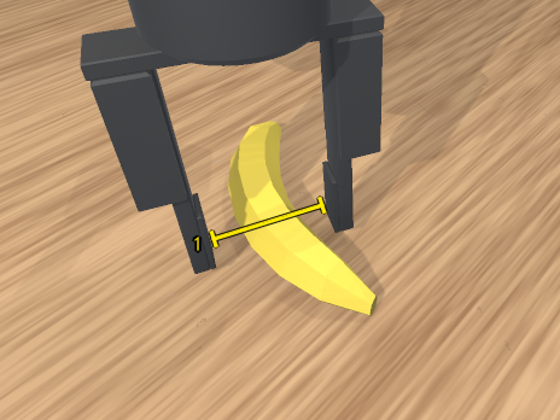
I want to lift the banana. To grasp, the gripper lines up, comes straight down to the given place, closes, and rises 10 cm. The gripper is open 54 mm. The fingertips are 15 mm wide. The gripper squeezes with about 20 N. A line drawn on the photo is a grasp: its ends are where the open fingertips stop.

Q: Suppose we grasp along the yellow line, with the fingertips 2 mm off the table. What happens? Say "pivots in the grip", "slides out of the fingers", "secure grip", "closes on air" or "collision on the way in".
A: secure grip
